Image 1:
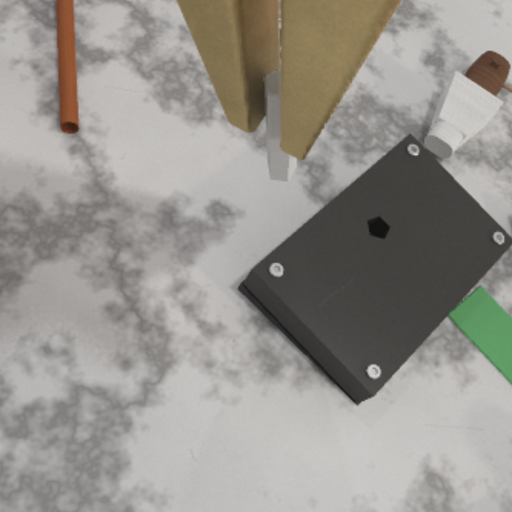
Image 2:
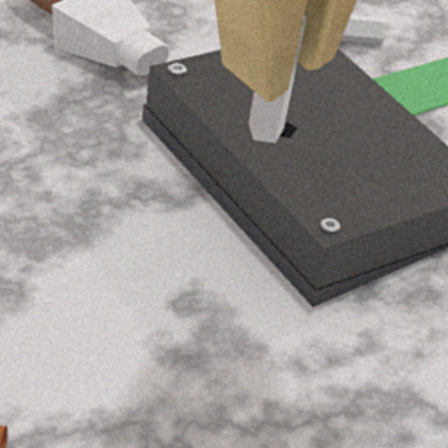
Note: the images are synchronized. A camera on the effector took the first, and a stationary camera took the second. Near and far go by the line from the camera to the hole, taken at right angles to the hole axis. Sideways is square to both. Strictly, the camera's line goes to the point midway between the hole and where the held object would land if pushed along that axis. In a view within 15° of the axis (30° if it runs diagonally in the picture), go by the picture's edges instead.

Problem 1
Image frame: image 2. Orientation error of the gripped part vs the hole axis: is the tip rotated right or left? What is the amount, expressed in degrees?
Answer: Left, 2°

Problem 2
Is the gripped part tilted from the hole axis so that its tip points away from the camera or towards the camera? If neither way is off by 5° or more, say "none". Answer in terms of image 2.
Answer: Away

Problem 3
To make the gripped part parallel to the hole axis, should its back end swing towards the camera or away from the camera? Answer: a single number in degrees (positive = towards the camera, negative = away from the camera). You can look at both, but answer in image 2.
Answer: -16

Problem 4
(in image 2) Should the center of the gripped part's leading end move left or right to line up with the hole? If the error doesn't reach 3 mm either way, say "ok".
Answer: Right

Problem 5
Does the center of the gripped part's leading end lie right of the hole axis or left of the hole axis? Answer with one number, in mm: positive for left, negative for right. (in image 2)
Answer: 3.7

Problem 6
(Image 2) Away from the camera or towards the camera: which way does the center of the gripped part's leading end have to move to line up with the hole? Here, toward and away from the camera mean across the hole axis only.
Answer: Away
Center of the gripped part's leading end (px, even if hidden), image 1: (281, 170)
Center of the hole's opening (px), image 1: (378, 227)
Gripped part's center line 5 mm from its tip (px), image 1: (281, 161)
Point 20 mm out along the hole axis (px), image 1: (405, 198)
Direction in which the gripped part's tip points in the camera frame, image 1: [0.02, 0.23, 0.97]
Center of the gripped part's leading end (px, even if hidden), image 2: (265, 130)
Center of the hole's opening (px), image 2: (281, 128)
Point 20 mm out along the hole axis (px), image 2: (291, 64)
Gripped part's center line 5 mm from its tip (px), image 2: (268, 117)
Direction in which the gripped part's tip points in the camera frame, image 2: [-0.16, 0.60, 0.78]
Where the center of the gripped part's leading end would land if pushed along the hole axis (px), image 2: (251, 226)
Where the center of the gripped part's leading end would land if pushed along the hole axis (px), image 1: (257, 216)
